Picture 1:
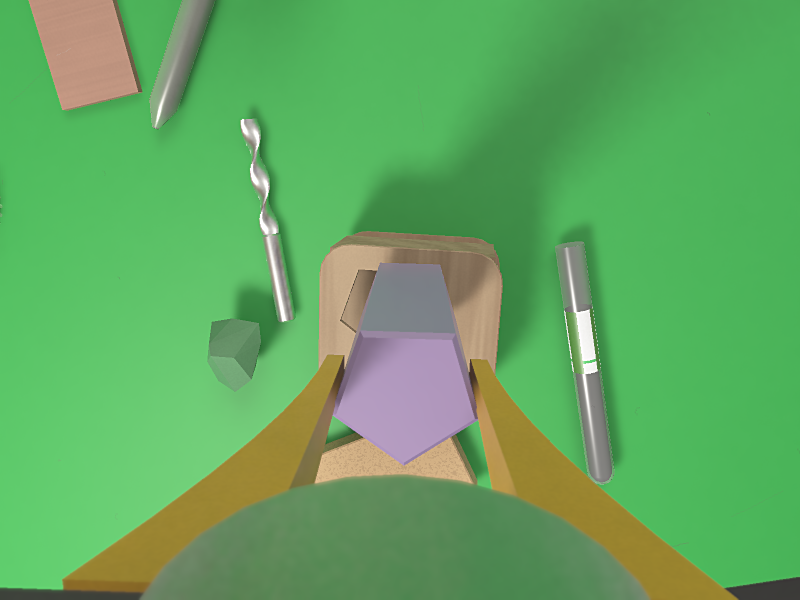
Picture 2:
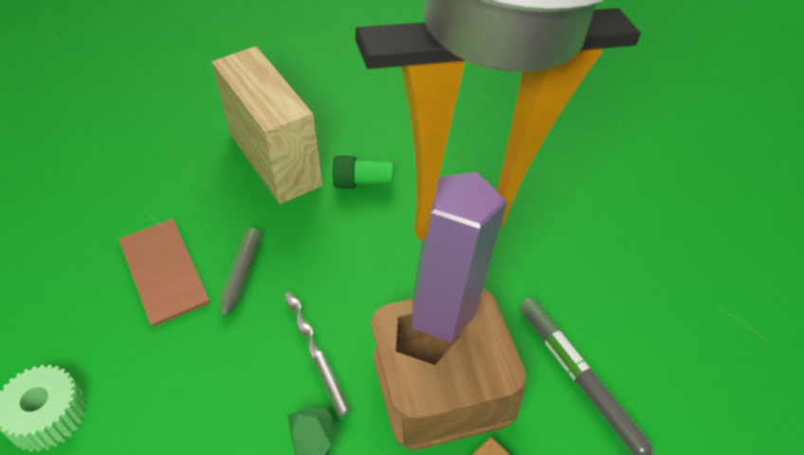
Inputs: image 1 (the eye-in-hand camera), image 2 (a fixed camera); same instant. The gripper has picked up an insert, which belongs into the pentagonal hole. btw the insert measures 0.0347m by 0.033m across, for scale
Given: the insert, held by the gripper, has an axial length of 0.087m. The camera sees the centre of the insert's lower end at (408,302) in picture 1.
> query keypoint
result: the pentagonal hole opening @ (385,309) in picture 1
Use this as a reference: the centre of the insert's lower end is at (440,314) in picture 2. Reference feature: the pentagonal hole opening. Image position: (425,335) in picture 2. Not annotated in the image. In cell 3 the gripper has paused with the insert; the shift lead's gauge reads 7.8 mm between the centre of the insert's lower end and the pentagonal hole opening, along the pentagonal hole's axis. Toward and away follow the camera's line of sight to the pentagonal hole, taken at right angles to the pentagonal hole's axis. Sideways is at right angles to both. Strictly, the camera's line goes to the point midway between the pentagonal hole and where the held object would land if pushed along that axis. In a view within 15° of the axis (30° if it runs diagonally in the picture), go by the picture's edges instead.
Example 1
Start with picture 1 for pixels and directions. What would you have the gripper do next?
Tilt the insert's tail end 5° to the left and 3° further from the camera, pivoting on its tip. Move the insert 6.5 mm to the left and 8.6 mm further from the camera. Then push it straight in.
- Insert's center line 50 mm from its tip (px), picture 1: (407,345)
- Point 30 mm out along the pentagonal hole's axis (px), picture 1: (372,332)
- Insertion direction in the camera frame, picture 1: [0.12, -0.24, 0.96]
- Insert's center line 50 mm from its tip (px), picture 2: (453,252)
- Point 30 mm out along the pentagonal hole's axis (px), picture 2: (426,302)
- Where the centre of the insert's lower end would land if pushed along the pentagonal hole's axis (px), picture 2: (439,322)
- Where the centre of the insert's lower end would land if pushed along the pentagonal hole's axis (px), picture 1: (411,297)

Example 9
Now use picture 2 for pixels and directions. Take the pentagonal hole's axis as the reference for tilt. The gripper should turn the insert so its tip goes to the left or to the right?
So the tip goes to the right.
